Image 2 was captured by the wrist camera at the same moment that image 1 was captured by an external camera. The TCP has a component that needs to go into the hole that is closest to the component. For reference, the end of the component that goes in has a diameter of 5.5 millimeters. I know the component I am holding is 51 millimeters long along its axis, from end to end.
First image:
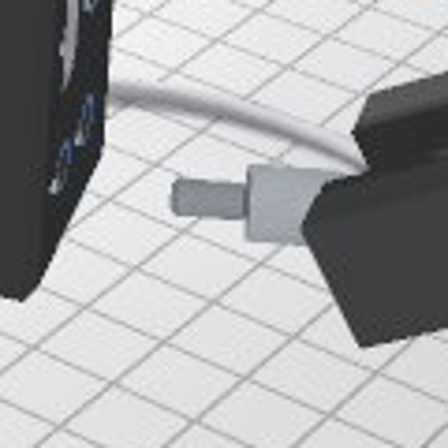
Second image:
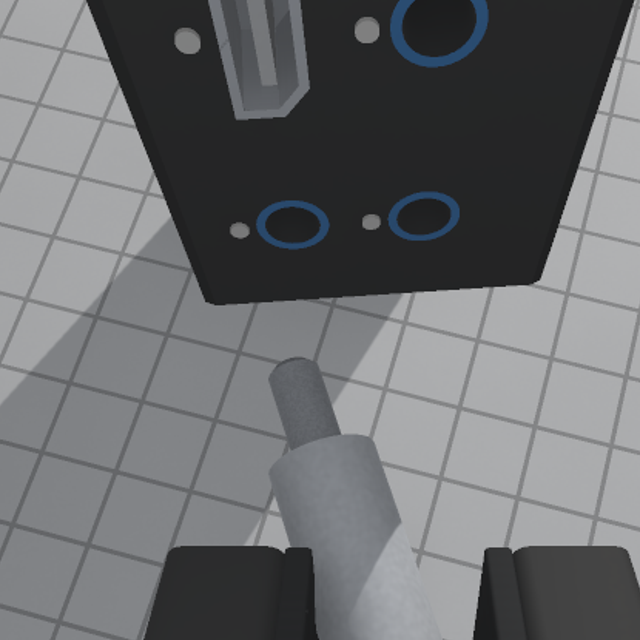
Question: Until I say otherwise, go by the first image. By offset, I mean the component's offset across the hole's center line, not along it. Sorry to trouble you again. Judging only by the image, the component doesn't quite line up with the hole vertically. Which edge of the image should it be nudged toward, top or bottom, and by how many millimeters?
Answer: Top, 1.1 mm
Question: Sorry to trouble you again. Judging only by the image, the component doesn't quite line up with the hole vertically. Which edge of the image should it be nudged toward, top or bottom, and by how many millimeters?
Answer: Top, 1.1 mm
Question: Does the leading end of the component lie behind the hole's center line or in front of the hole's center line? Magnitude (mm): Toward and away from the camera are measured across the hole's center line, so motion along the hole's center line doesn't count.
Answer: 0.5 mm in front
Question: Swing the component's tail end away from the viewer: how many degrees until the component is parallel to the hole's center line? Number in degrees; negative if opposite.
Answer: -12
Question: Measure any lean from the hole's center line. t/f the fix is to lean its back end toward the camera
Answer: true
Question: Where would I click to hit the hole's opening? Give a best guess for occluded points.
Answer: (62, 166)
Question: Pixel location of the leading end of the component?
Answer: (171, 196)
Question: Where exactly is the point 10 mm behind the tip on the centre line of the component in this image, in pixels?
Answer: (240, 201)
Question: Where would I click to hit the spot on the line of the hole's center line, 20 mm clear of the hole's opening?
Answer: (196, 193)
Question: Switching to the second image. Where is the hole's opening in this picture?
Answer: (292, 225)
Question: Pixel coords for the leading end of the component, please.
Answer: (291, 367)
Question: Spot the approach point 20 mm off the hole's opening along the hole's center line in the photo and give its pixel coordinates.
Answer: (301, 393)
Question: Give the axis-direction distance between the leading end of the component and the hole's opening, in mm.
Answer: 16.6
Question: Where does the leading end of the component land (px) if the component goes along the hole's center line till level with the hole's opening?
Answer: (284, 230)
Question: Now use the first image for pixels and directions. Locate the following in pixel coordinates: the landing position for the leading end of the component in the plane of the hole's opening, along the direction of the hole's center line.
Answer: (60, 174)
